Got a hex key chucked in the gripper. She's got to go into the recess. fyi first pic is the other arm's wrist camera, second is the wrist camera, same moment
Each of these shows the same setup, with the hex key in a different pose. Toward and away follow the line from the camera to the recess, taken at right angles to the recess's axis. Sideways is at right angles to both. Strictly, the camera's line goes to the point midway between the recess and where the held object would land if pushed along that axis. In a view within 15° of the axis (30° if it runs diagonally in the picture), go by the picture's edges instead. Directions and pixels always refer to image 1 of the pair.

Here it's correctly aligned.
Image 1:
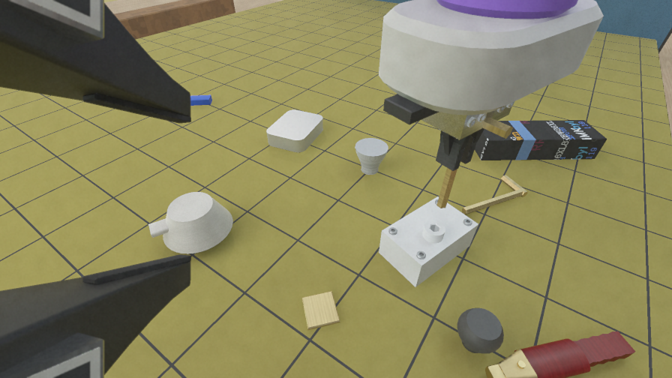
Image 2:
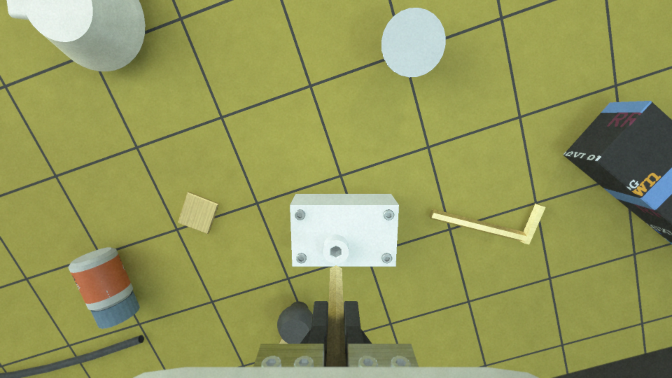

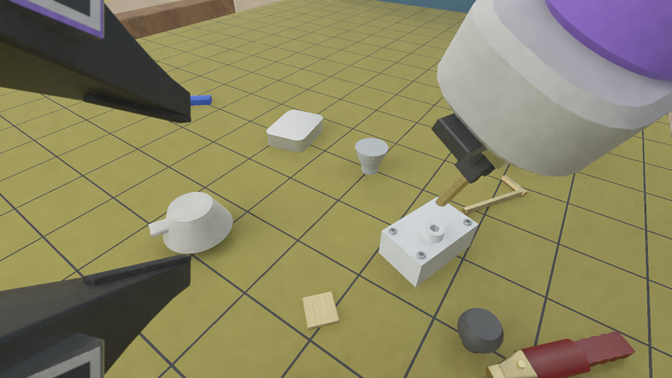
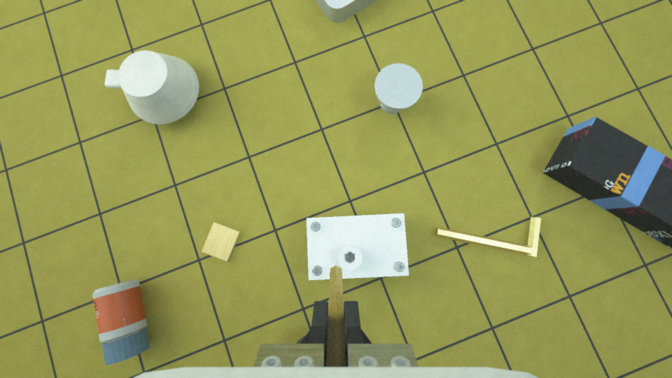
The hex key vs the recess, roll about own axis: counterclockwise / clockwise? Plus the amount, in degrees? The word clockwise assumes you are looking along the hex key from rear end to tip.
clockwise, 3.0 deg
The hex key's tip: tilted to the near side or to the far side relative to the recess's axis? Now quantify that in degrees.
far side, 11.0 deg
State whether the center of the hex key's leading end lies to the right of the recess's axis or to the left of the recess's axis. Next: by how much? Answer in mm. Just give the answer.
left, 1.0 mm
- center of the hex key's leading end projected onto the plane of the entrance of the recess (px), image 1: [431, 235]
